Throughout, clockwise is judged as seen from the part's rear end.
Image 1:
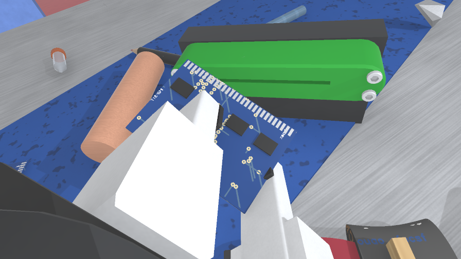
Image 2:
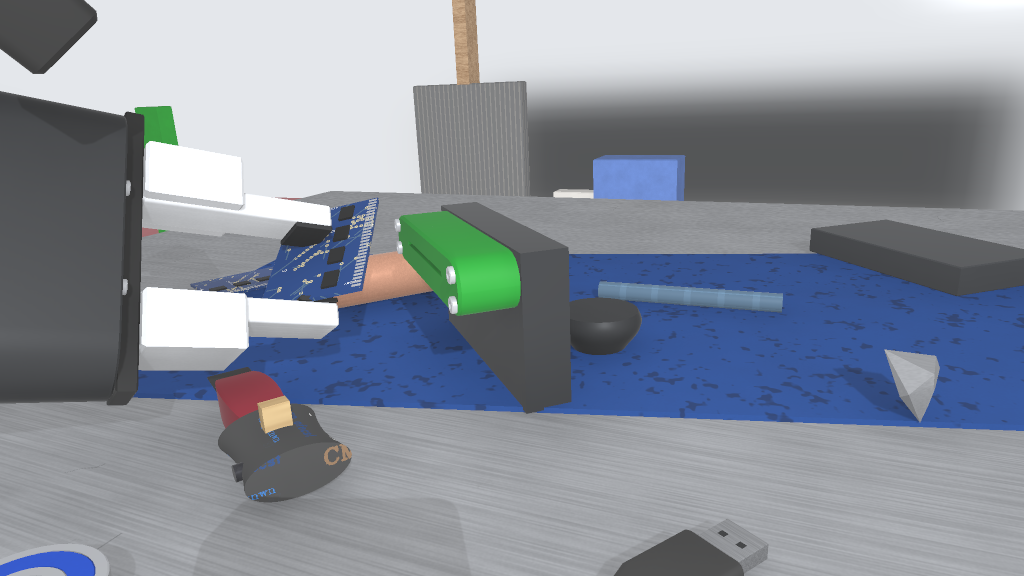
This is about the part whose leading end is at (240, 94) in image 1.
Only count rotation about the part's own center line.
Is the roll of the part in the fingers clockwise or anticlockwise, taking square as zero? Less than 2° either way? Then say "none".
Anticlockwise

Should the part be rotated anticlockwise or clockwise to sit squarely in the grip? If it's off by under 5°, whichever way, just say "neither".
Clockwise
